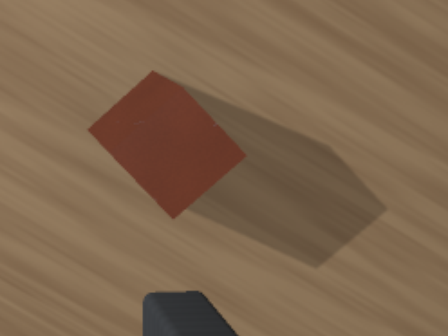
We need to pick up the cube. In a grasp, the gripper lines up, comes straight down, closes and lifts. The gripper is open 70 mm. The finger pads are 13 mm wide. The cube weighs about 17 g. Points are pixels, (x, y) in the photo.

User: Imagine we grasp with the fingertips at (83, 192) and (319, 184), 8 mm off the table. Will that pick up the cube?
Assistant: No.
